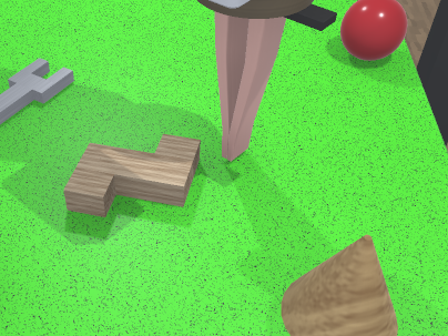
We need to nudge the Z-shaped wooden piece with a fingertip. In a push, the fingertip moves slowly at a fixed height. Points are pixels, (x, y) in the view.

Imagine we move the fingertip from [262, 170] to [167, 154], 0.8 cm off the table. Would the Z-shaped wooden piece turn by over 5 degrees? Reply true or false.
true
